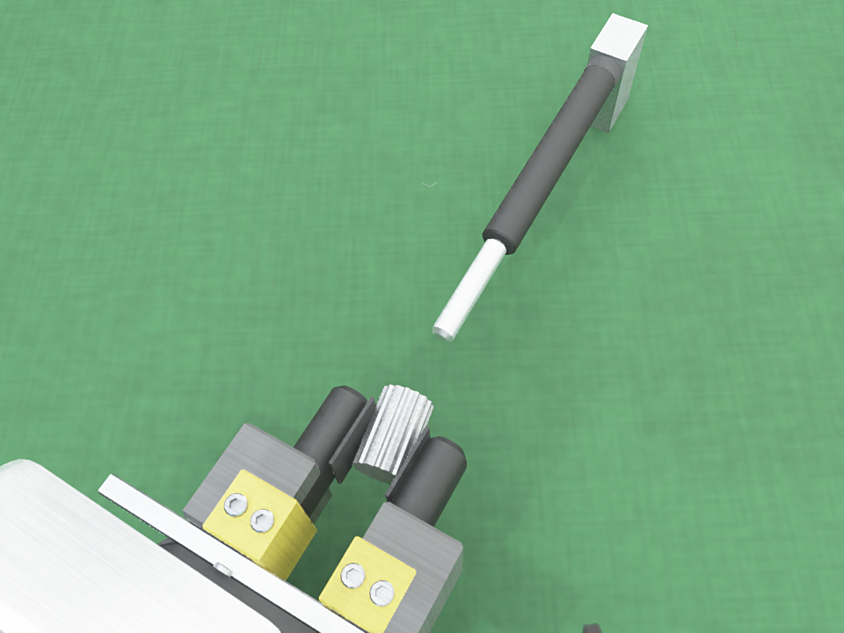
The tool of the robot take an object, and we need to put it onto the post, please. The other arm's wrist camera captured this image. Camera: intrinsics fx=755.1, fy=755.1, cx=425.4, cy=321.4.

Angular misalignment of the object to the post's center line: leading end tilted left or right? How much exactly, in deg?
10° left
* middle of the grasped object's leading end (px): [408, 397]
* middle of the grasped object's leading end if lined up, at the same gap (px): [400, 401]
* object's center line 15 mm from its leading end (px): [389, 445]
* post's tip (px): [440, 337]
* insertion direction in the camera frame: [0.49, -0.78, 0.38]

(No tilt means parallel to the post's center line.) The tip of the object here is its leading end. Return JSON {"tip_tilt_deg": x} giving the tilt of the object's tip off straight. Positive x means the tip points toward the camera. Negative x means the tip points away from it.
{"tip_tilt_deg": -3}

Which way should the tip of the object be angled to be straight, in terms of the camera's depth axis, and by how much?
Toward the camera, 3°

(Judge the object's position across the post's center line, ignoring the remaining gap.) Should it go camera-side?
No.

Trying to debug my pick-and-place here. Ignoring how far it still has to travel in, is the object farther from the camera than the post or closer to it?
Closer
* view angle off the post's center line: 68°
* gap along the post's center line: 24 mm
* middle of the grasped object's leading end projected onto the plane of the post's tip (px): [448, 331]
